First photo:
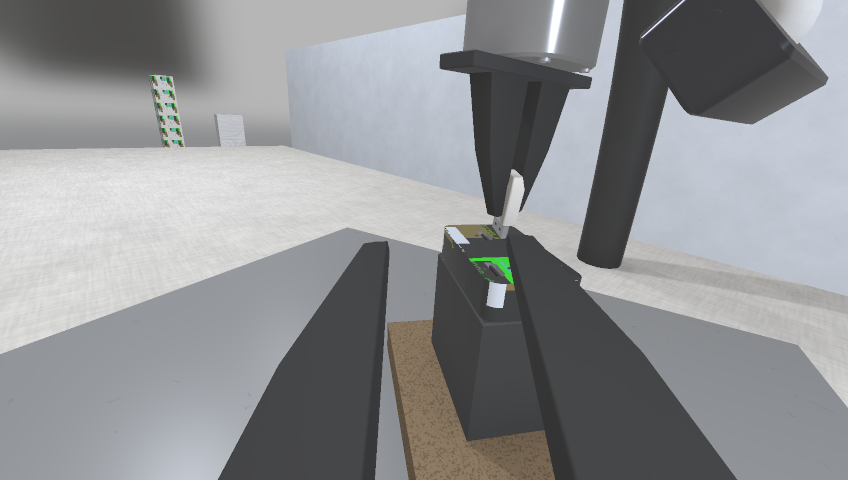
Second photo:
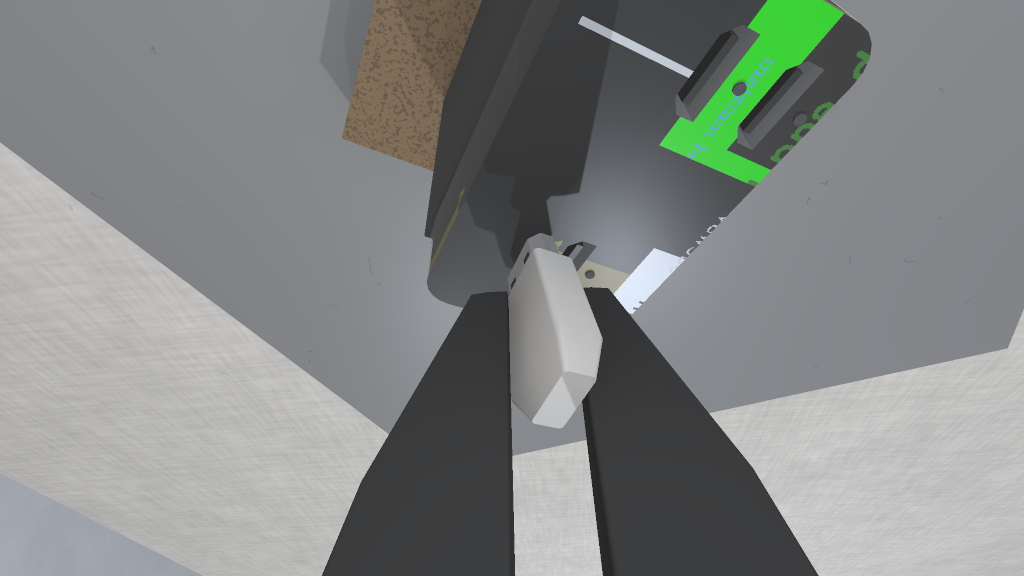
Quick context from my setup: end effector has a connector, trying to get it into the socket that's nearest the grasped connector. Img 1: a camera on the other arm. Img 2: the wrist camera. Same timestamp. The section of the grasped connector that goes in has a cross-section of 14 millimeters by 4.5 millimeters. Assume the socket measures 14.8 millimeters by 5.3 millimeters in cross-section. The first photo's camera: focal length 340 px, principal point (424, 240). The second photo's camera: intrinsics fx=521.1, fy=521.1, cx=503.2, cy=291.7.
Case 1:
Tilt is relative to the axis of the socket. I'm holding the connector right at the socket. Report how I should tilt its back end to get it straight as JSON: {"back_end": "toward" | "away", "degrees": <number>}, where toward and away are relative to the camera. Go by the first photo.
{"back_end": "away", "degrees": 11}

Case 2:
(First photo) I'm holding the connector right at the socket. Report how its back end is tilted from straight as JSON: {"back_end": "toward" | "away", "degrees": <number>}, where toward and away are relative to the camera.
{"back_end": "toward", "degrees": 11}

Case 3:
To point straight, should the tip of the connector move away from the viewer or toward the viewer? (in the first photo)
toward

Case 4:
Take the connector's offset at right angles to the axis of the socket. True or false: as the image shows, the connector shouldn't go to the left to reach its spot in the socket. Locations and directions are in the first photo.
False

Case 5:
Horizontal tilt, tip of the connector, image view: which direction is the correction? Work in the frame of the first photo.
Right

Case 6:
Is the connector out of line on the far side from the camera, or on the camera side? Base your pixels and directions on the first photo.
On the far side from the camera, 4 mm.

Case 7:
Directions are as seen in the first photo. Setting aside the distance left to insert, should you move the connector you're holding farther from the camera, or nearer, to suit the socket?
Nearer
